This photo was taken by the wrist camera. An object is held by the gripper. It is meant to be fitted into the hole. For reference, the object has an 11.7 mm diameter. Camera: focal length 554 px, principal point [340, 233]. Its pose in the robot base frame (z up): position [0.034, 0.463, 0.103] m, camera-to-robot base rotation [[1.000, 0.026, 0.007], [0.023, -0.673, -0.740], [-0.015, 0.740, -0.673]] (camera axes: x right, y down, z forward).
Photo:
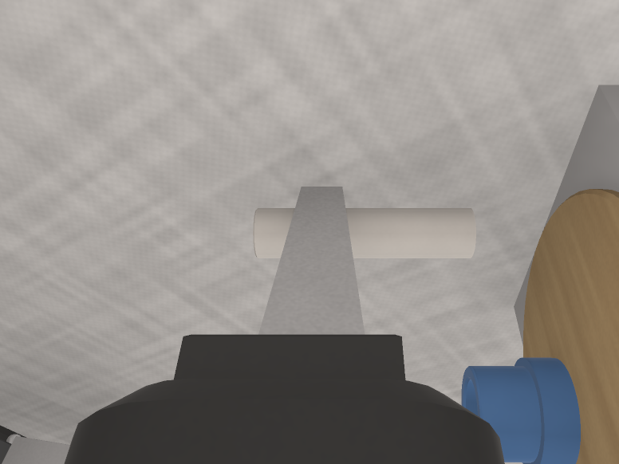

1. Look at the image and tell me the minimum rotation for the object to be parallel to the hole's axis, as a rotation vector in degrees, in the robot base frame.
[0, -1, 1]
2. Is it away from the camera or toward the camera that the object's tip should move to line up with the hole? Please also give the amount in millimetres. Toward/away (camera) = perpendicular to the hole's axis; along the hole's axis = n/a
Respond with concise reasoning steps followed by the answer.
Leading end at [470, 233], hole at [470, 412]
Gap along the axis ≈ 0.3 mm
Pushed straight in, it lands at [471, 233]
Its miss has a component of 6.4 px toward the camera
Scale that way ≈ 0.92 px/mm
Offset = 6.4 / 0.92 = 7.0 mm
=> 7.0 mm away
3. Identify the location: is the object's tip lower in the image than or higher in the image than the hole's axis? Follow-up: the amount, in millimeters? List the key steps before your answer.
Leading end at [470, 233], hole at [470, 412]
Gap along the axis ≈ 0.3 mm
Pushed straight in, it lands at [471, 233]
Its miss has a component of 179.8 px up in the image
Scale that way ≈ 4.35 px/mm
Offset = 179.8 / 4.35 = 41.3 mm
=> 41.3 mm higher
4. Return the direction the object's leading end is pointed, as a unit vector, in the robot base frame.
[1.00, 0.02, -0.01]
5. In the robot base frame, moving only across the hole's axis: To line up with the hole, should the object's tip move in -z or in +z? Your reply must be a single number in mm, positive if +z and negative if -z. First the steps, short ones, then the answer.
Move down in the image ≈ 41.3 mm, along [0.02, -0.55, 0.84]
Move away from the camera ≈ 7.0 mm, along [0.03, -0.84, -0.55]
z: 41.3 × 0.84 + 7.0 × -0.55 = 30.8 mm
=> +30.8
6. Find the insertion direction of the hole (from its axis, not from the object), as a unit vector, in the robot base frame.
[1.00, 0.03, 0.00]
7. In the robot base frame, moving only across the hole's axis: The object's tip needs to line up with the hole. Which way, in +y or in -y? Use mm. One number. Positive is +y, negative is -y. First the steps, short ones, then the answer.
Move down in the image ≈ 41.3 mm, along [0.02, -0.55, 0.84]
Move away from the camera ≈ 7.0 mm, along [0.03, -0.84, -0.55]
y: 41.3 × -0.55 + 7.0 × -0.84 = -28.6 mm
=> -28.6
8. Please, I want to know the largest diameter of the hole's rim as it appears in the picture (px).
68
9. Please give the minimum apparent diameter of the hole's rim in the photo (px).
13
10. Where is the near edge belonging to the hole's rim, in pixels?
[477, 418]
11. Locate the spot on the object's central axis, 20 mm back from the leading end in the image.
[384, 233]
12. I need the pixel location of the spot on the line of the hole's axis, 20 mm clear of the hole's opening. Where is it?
[384, 411]
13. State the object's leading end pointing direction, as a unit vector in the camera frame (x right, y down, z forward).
[1.00, 0.00, 0.00]
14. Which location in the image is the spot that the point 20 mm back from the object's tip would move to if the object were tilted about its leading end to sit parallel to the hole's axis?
[383, 232]
